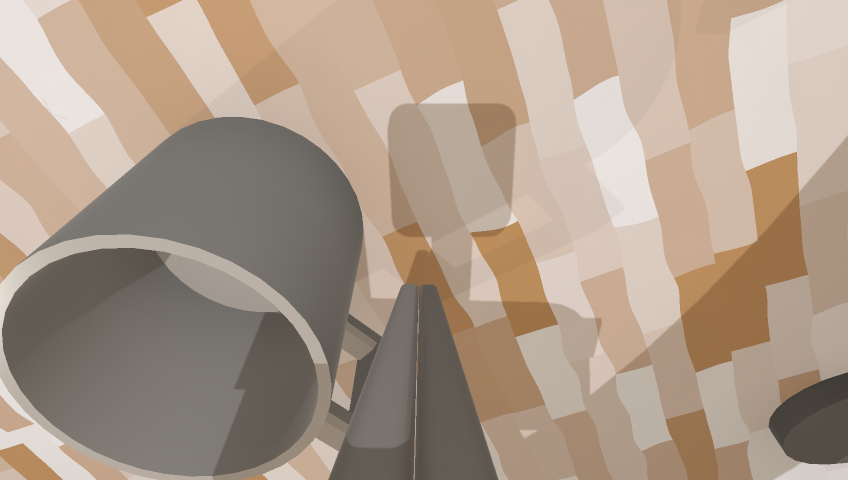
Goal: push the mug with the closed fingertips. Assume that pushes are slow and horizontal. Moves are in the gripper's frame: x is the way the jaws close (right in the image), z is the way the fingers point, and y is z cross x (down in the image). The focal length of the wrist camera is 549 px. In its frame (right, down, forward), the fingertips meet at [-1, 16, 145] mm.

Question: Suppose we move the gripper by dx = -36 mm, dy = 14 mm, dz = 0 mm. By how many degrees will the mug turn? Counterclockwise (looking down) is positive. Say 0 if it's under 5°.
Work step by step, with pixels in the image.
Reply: The push goes from [418, 299] to [285, 336].
In the image, it goes mostly left.
The center of mass is at [238, 283]. Projected to the push's height, it's at [199, 359].
The push's line passes through the center of mass.
Pushing left, through the center of mass, slides it with almost no turn.
Answer: 0
